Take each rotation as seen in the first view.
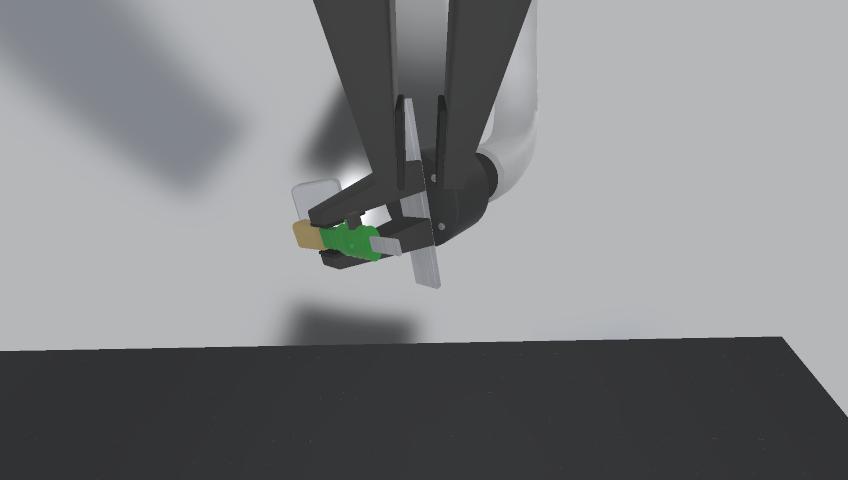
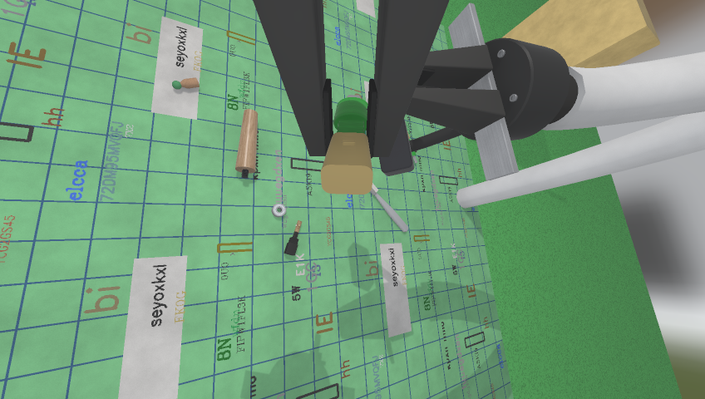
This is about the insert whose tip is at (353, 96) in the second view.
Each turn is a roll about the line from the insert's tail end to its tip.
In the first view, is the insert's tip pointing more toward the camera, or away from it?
toward
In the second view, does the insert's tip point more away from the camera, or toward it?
away
